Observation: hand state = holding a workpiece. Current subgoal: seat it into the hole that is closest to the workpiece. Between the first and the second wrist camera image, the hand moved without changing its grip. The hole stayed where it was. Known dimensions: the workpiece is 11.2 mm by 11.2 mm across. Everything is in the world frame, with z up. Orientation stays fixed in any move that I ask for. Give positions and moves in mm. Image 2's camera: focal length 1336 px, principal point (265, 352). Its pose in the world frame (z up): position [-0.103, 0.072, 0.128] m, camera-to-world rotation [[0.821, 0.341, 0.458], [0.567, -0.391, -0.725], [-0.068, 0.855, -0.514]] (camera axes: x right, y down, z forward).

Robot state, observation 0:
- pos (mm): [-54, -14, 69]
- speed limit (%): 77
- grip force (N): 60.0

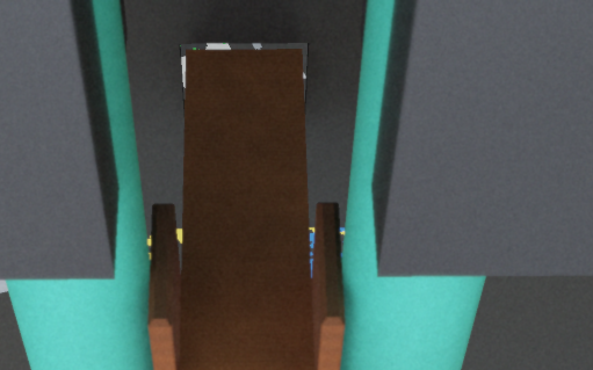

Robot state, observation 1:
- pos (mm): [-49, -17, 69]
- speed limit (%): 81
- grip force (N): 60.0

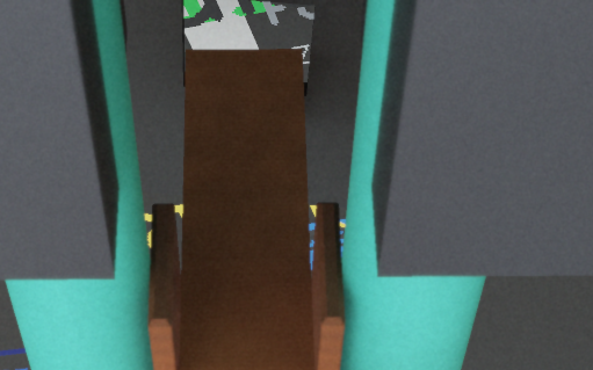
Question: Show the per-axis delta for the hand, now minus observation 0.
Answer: [5, -3, 0]
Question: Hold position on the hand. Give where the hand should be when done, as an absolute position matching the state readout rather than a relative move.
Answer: [-49, -17, 69]
